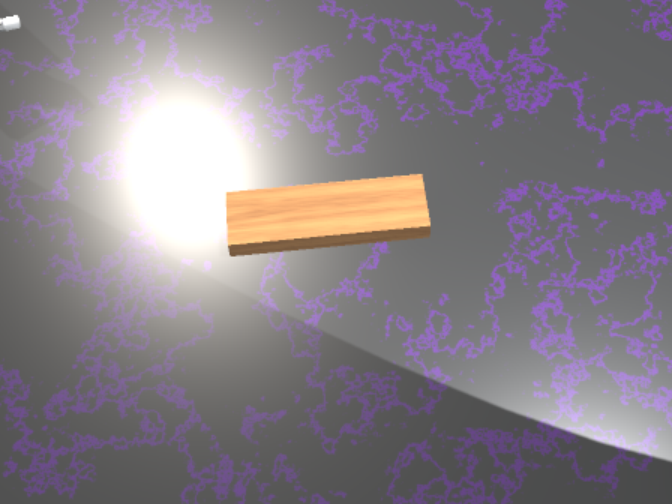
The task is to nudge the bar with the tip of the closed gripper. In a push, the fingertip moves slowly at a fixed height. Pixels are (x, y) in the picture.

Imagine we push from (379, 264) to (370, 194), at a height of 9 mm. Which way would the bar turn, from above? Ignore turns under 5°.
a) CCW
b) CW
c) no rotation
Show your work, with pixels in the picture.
In the picture, it goes mostly up.
The center of mass is at (327, 214).
The push's line passes right of the center of mass.
Pushing up, right of the center of mass, turns it counterclockwise.
Answer: a
